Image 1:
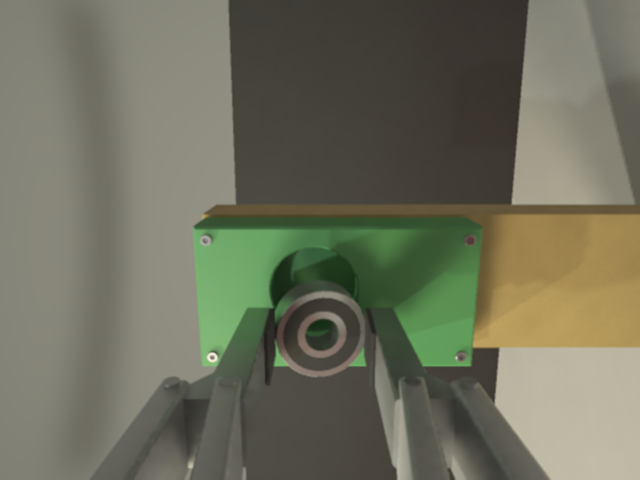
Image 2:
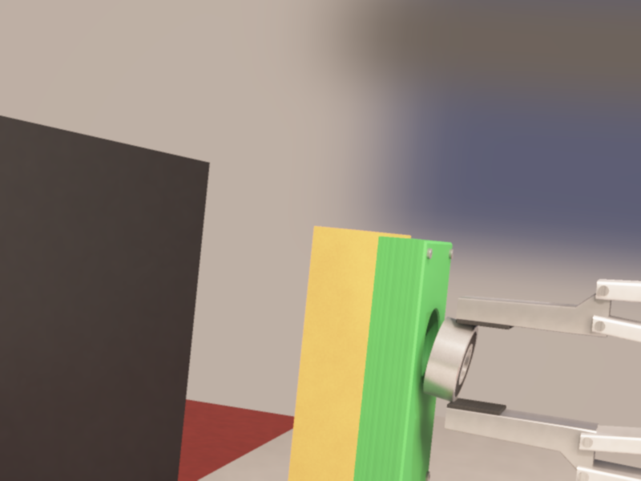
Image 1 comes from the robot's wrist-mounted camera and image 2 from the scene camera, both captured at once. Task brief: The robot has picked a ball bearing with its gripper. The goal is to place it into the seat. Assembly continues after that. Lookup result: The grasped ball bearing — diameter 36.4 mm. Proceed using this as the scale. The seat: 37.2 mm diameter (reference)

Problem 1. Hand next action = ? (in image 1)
Swing the ball bearing's tail end 10 deg to the left, pivoting on its leading end. Move the ball bearing 1.3 mm to the left and 12.3 mm nearer to the camera. Then push it straight in.
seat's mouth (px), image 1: [314, 289]
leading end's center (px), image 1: [316, 321]
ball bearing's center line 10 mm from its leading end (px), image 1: [320, 330]
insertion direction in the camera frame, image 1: [0.00, -0.23, 0.97]
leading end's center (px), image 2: [436, 354]
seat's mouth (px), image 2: [431, 348]
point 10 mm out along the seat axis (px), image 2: [452, 351]
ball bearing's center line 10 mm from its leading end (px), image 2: [457, 361]
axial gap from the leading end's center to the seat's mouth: 5.1 mm
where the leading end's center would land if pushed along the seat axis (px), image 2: [425, 353]
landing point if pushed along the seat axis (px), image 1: [316, 316]
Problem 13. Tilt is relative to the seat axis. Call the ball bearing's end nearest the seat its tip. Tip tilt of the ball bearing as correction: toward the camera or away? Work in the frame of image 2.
As correction, the tip should be tilted 2° away from the camera.
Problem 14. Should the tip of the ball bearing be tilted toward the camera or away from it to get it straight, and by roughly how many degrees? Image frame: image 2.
Away from the camera, 2°
